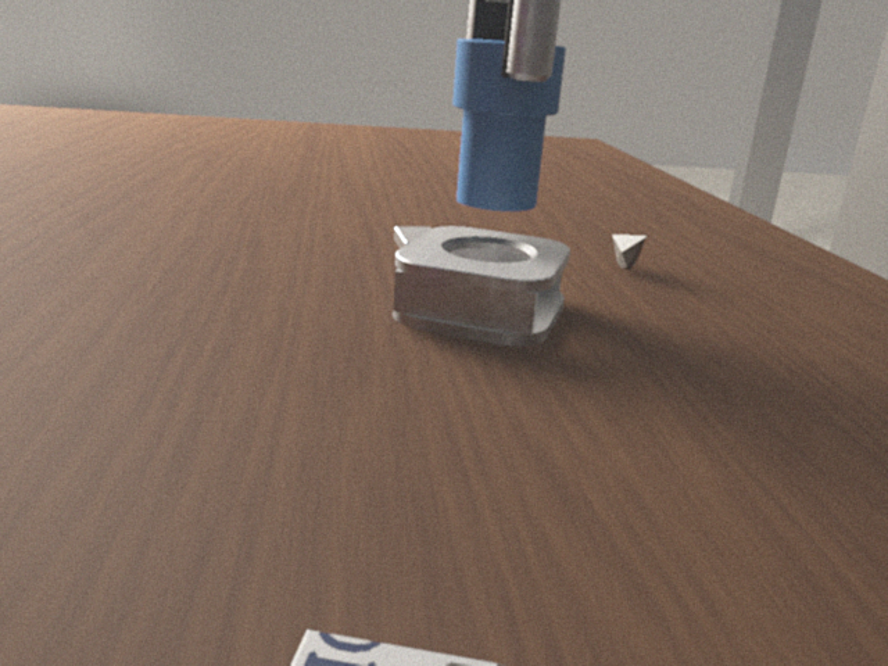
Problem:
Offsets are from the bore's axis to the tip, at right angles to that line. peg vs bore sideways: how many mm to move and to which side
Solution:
1 mm, left

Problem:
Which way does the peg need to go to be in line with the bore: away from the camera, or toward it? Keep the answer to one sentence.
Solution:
It needs to go toward the camera.
